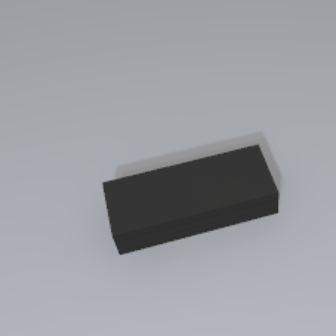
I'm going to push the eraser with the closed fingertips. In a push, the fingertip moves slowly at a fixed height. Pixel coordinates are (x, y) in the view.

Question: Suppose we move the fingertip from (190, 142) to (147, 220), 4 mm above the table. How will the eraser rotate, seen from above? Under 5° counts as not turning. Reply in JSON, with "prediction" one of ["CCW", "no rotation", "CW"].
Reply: {"prediction": "CCW"}
